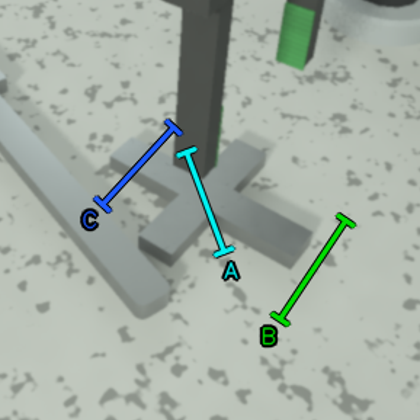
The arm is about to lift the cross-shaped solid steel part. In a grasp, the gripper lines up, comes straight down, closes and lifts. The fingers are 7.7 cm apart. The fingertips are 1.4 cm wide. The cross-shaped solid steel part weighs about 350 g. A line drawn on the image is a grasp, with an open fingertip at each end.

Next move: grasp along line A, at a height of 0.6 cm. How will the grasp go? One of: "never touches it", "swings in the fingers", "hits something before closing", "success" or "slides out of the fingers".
success
